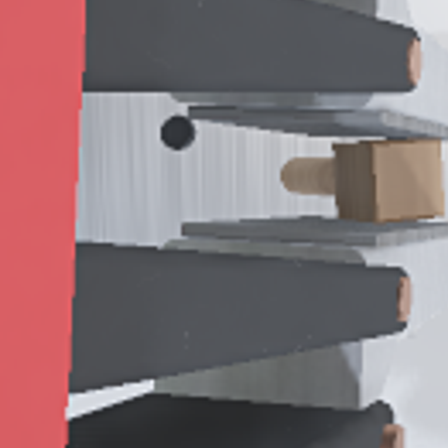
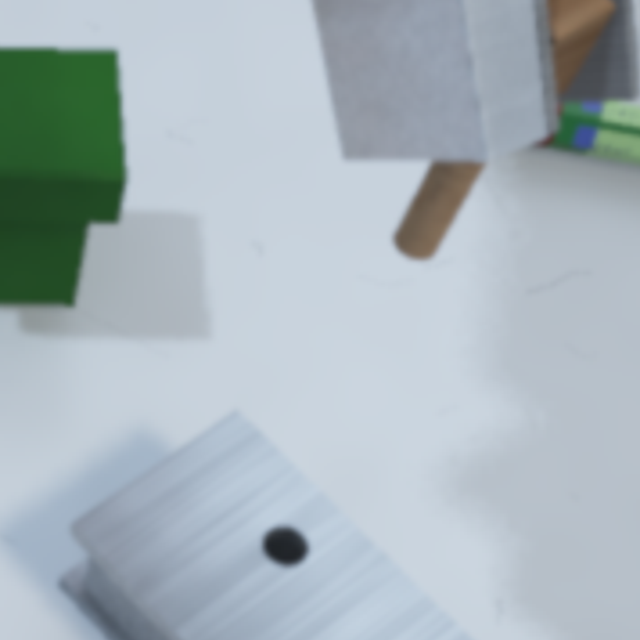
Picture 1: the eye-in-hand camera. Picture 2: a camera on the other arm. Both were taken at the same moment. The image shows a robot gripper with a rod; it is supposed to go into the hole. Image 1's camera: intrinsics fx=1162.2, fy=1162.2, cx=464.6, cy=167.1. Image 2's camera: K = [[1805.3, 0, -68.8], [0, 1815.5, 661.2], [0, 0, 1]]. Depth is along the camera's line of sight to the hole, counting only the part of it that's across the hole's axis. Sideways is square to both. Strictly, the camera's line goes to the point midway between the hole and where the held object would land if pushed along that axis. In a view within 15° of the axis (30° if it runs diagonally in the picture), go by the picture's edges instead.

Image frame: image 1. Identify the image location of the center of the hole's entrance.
(178, 132)
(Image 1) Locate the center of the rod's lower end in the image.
(297, 175)
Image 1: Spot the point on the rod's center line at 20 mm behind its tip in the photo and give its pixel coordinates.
(350, 177)
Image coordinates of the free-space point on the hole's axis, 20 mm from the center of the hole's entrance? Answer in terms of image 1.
(206, 143)
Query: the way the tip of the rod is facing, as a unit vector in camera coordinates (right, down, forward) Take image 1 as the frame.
[-0.50, -0.01, 0.87]
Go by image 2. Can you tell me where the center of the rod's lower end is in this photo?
(414, 243)
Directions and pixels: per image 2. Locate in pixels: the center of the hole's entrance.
(285, 546)
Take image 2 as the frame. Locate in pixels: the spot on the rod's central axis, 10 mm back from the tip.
(447, 184)
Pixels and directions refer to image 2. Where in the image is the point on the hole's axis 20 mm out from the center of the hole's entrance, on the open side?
(315, 477)
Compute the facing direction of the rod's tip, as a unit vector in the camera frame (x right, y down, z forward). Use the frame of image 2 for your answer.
[-0.15, 0.50, 0.85]
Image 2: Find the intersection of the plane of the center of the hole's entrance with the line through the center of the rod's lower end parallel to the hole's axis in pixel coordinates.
(287, 540)
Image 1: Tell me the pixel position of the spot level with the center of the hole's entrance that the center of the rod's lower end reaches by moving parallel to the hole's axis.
(175, 127)
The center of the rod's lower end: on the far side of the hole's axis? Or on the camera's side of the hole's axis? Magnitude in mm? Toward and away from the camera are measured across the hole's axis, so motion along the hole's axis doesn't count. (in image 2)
1.2 mm to the far side
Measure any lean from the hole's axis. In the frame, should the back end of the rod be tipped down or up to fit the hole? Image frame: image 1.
down
